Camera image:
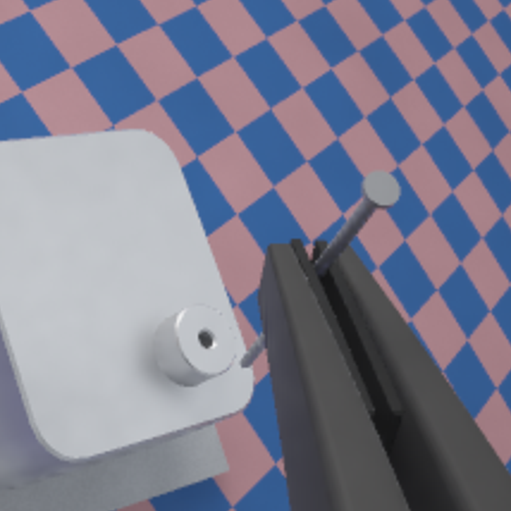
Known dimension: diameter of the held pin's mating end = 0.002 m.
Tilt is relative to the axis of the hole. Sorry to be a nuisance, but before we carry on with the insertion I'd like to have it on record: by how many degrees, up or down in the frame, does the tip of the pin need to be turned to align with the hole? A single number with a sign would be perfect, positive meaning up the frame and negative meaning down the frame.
+11°
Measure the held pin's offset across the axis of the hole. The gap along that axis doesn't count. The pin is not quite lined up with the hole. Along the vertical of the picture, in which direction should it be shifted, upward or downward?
Upward
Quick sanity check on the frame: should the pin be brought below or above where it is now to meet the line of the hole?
Above
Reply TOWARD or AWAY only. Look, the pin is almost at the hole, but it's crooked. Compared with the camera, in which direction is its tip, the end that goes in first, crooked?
AWAY
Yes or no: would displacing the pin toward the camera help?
No
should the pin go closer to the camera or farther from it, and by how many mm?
farther from the camera, 7 mm
